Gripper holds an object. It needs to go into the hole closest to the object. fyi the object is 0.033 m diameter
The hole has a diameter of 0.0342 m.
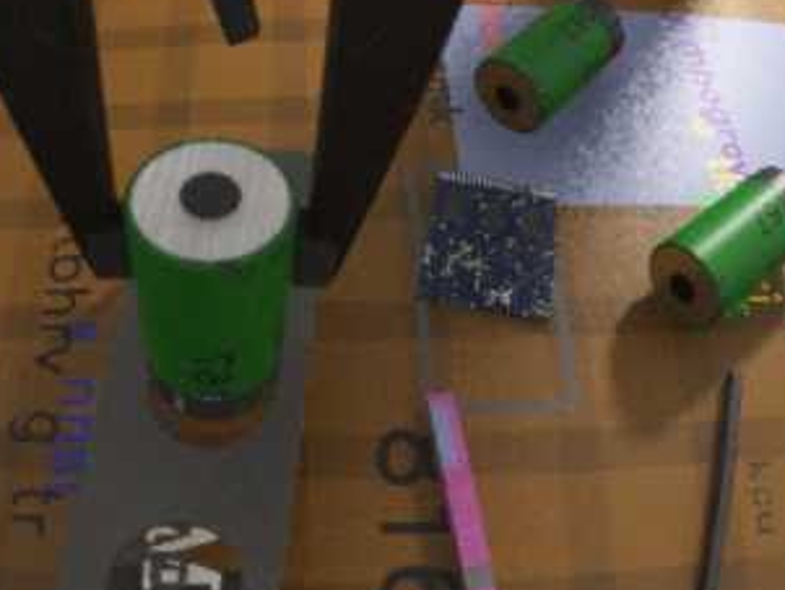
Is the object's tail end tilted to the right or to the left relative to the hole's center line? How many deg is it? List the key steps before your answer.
Tip at [214, 362]
50 mm back along its center line: [211, 234]
If it were straight, that would be at [181, 255]
The difference has a component of 34.7 px to the right
At about 5.11 px/mm, that's 34.7 / 5.11 = 6.8 mm
Its tail end leans asin(6.8 / 50) = 8° that way, so its tip points to the left
Answer: Right, 8 degrees
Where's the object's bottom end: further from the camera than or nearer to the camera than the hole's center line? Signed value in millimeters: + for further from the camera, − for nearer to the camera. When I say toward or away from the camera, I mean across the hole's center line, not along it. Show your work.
Tip at [214, 362], hole at [210, 387]
Gap along the axis ≈ 16.5 mm
Pushed straight in, it lands at [221, 387]
Its miss has a component of 3.8 px nearer to the camera
Scale that way ≈ 3.43 px/mm
Offset = 3.8 / 3.43 = 1.1 mm
Answer: -1.1
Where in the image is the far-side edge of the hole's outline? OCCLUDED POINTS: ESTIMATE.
[193, 333]
